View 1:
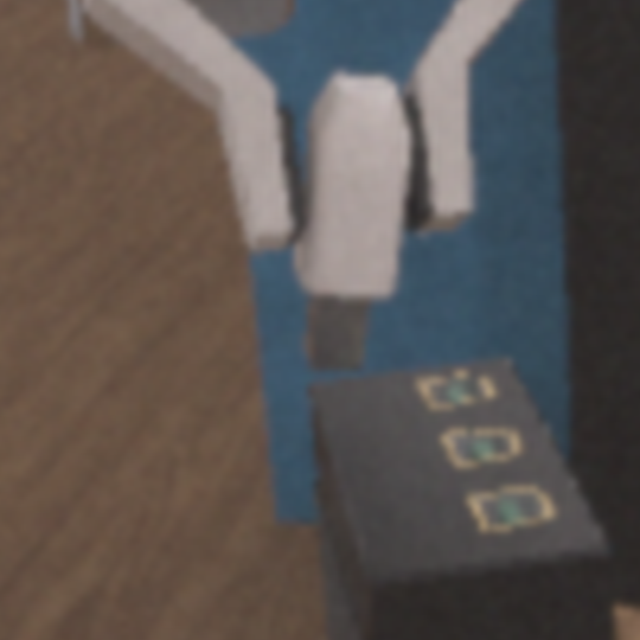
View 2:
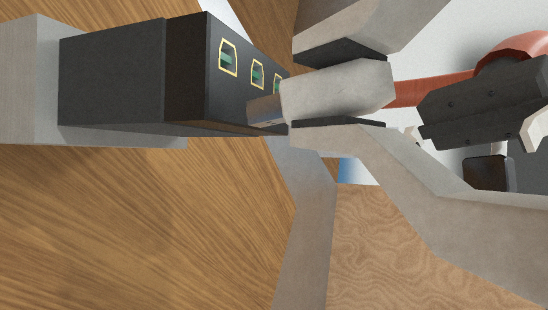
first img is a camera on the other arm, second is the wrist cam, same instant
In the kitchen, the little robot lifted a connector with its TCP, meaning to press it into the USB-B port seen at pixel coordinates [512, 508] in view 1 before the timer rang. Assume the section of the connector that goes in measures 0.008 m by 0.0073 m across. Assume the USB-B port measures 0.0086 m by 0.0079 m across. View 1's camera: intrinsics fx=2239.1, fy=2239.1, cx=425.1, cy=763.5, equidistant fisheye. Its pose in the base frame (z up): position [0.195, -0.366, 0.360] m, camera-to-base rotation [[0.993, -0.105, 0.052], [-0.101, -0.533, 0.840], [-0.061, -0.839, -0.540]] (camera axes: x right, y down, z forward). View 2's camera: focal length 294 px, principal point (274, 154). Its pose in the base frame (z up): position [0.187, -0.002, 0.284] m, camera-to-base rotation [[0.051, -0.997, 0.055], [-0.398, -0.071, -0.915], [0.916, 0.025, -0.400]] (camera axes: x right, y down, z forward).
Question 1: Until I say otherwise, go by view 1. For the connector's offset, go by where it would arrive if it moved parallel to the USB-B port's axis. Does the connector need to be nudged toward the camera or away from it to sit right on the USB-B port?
Toward it
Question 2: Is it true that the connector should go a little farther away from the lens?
No
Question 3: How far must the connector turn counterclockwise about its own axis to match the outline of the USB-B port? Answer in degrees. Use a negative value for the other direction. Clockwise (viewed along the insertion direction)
0
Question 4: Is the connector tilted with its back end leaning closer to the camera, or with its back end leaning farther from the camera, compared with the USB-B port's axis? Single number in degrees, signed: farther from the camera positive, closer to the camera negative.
+1
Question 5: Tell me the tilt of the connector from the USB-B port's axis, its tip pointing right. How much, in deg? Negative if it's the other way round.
-10
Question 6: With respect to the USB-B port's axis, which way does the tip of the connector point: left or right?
left
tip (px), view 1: (333, 361)
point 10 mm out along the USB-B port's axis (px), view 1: (508, 435)
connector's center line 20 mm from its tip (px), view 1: (348, 224)
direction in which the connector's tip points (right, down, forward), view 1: [-0.12, 0.85, 0.52]
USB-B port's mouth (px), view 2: (278, 86)
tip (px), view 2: (252, 114)
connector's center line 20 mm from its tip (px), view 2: (316, 99)
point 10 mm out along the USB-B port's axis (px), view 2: (300, 84)
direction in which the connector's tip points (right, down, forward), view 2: [-0.91, 0.16, 0.39]
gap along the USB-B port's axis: 7.5 mm
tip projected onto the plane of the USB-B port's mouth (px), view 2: (230, 115)
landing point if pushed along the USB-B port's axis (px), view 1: (337, 410)
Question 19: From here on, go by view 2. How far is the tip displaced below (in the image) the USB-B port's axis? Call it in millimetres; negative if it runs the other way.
+9.3
